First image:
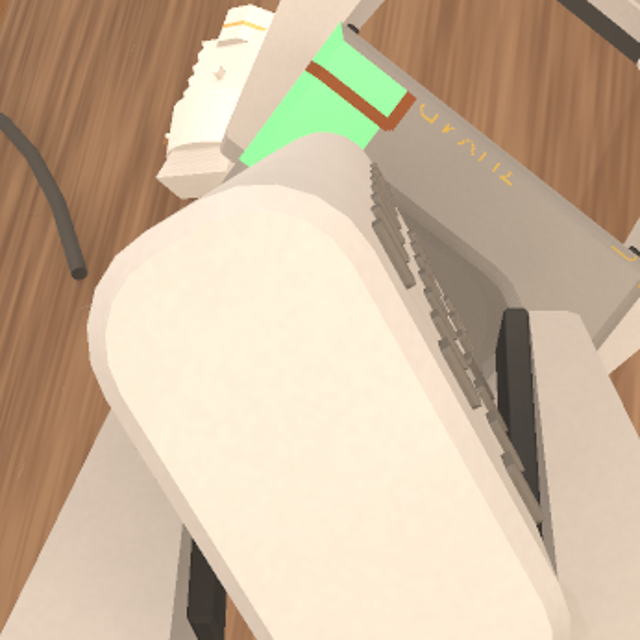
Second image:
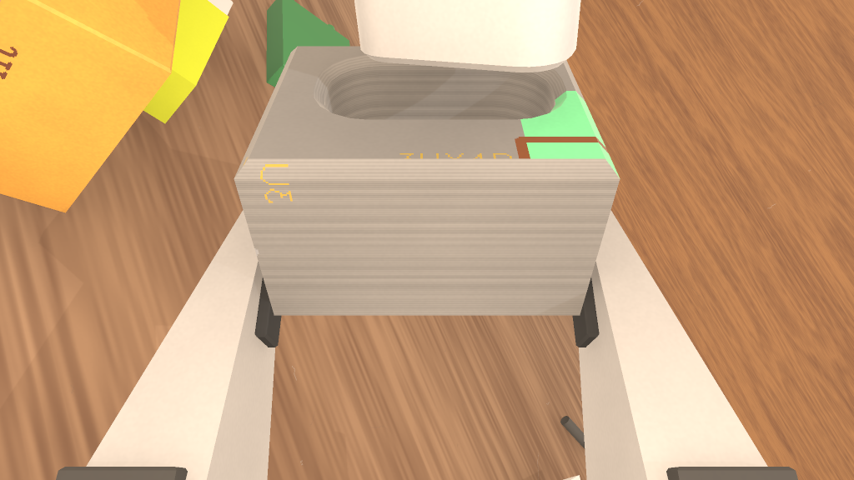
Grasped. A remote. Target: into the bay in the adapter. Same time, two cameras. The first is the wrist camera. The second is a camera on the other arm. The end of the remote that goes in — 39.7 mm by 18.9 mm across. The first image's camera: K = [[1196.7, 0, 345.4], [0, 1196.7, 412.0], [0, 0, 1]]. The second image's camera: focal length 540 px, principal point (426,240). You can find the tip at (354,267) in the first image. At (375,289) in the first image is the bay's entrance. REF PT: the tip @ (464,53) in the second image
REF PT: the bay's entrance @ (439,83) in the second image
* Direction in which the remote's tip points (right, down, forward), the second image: [0.06, 0.81, 0.58]
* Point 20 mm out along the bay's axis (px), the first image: (379,292)
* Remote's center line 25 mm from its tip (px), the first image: (352,295)
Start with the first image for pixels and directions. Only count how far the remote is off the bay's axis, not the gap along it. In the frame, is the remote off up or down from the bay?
up
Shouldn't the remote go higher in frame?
No
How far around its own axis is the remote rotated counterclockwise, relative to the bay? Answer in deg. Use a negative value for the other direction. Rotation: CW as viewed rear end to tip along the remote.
-23.4
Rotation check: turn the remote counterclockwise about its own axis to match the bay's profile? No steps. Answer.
Yes
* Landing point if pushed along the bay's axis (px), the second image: (463,85)
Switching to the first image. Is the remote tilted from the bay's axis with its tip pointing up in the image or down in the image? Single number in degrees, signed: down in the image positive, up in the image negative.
-7.7
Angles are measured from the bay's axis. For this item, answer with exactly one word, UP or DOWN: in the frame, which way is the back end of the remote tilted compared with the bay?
DOWN
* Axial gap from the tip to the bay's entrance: 6.3 mm
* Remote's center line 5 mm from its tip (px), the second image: (464,25)
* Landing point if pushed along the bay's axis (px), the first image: (353,266)
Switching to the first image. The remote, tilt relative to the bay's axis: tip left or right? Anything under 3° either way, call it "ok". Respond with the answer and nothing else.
ok
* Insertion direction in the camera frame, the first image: [-0.01, -0.13, 0.99]
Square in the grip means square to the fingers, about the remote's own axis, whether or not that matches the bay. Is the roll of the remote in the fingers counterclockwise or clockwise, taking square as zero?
Counterclockwise
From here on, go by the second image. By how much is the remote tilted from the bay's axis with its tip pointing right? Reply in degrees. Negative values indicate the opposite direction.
3.9
